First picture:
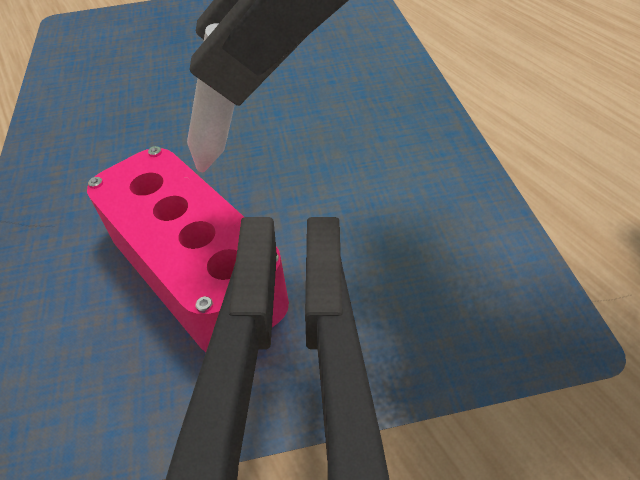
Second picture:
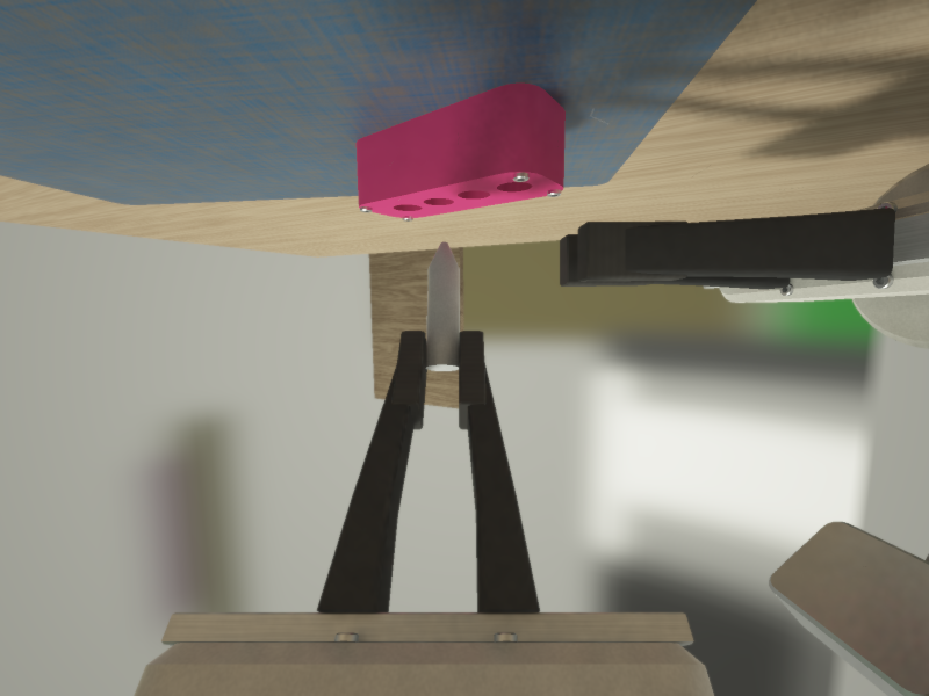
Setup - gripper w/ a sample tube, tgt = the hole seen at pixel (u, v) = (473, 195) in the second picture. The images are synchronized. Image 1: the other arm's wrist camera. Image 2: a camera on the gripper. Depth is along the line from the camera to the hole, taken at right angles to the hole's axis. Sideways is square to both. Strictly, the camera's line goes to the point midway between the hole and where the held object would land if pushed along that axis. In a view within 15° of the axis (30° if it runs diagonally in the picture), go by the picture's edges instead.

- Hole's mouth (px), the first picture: (196, 234)
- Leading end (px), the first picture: (201, 169)
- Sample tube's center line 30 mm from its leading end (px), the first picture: (215, 98)
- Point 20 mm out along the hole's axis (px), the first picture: (183, 195)
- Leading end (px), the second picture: (444, 243)
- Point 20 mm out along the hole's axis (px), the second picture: (474, 244)
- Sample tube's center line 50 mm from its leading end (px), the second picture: (442, 364)
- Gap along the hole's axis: 20.3 mm
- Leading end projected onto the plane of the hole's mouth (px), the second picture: (443, 192)
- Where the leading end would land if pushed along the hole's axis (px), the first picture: (213, 209)
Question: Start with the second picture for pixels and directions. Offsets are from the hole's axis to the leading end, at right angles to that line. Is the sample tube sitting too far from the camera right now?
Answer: No
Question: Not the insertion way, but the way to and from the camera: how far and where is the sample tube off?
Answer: 5.2 mm too close to the camera
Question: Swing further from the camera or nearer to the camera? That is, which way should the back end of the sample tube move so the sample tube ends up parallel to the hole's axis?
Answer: Further
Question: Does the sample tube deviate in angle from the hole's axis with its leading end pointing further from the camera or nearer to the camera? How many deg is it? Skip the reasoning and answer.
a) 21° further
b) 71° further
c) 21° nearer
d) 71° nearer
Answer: a
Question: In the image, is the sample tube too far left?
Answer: Yes
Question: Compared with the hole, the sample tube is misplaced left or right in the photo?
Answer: Left
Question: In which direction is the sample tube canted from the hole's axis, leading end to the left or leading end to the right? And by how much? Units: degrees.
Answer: Right, 1°
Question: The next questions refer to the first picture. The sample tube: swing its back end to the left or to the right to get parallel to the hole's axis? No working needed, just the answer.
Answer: Left
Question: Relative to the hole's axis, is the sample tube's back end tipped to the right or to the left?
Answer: Right
